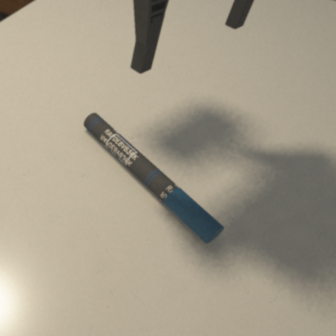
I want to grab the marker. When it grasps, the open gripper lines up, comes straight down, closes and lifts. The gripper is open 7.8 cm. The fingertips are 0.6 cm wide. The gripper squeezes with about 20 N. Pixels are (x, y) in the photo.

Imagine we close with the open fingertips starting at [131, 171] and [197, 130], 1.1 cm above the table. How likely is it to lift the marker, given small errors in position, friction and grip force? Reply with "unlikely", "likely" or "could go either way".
could go either way
